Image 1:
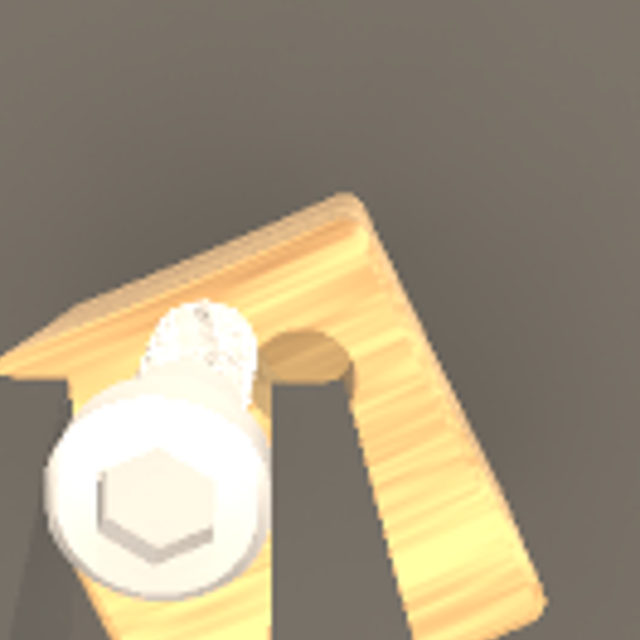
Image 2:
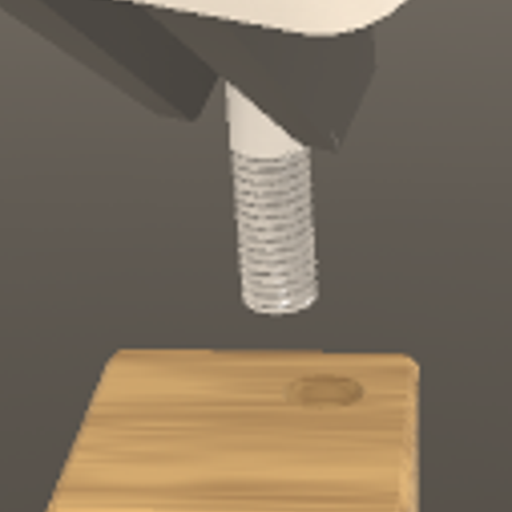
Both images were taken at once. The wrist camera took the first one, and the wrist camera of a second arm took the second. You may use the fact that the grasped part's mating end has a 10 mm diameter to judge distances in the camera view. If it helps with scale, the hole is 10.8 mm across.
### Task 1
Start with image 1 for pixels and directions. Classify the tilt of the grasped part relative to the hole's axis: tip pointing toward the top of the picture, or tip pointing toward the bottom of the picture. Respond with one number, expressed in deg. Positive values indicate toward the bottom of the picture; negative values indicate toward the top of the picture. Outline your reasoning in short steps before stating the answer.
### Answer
Tip at [205, 348]
30 mm back along its center line: [175, 444]
If it were straight, that would be at [169, 405]
The difference has a component of 38.7 px toward the bottom of the picture
At about 12.47 px/mm, that's 38.7 / 12.47 = 3.1 mm
Its back end leans asin(3.1 / 30) = 6° that way, so its tip points toward the top of the picture
So: -6
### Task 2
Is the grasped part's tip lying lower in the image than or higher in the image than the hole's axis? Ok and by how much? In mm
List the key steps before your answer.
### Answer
Tip at [205, 348], hole at [302, 380]
Gap along the axis ≈ 9.8 mm
Pushed straight in, it lands at [213, 334]
Its miss has a component of 44.6 px toward the top of the picture
Scale that way ≈ 9.55 px/mm
Offset = 44.6 / 9.55 = 4.7 mm
So: 4.7 mm higher
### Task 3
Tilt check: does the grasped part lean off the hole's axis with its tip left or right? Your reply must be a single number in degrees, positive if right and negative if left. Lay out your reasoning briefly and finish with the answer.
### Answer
Tip at [205, 348]
30 mm back along its center line: [175, 444]
If it were straight, that would be at [169, 405]
The difference has a component of 5.6 px right
At about 13.32 px/mm, that's 5.6 / 13.32 = 0.4 mm
Its back end leans asin(0.4 / 30) = 1° that way, so its tip points left
So: -1
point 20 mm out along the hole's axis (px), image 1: [295, 417]
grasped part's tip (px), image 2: [280, 297]
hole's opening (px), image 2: [322, 391]
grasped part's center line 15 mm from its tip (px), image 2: [272, 193]
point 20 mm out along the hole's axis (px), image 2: [320, 247]
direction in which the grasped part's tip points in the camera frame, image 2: [-0.01, 0.86, 0.52]
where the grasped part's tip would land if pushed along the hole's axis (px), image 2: [282, 365]
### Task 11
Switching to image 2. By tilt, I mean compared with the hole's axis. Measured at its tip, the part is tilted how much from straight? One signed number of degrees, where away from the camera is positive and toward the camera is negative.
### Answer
+6°
